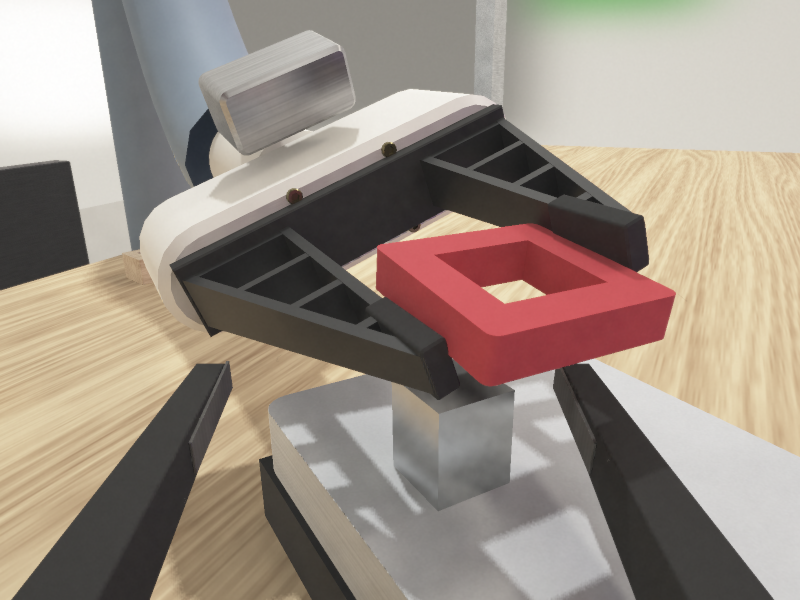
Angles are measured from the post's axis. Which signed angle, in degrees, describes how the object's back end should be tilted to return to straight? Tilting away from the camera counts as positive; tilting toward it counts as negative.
+5.8°

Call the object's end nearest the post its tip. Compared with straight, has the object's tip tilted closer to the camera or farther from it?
Farther from the camera.

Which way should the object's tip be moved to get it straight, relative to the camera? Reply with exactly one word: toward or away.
toward

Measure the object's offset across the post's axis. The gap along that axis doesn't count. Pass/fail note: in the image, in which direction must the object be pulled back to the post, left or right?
Left

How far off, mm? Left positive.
-13 mm

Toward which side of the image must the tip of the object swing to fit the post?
Right

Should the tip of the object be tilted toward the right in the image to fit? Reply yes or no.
yes

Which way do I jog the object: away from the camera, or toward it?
away

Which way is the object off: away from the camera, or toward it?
toward

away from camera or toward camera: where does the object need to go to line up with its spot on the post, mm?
away from camera, 2 mm

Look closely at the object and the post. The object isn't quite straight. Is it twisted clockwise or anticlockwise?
clockwise

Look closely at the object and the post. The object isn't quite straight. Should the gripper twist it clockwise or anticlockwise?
anticlockwise
